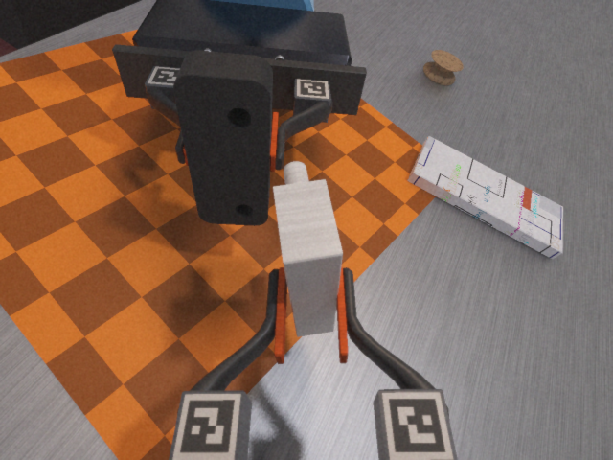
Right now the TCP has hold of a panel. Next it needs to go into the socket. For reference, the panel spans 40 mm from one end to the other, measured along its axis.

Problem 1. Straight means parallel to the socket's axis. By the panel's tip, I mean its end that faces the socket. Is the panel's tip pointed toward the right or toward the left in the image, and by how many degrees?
Toward the left, 9°
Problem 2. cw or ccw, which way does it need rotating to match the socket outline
cw
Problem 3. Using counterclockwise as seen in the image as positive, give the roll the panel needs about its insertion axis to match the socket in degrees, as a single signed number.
-8
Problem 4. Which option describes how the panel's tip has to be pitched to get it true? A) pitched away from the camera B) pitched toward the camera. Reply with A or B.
A
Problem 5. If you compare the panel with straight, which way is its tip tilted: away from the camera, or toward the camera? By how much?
Toward the camera, 5 degrees
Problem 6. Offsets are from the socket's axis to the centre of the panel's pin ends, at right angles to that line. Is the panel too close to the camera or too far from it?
Too far
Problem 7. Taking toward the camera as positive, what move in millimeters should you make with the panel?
6 mm
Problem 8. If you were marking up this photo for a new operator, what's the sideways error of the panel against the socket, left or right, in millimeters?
Right, 23 mm
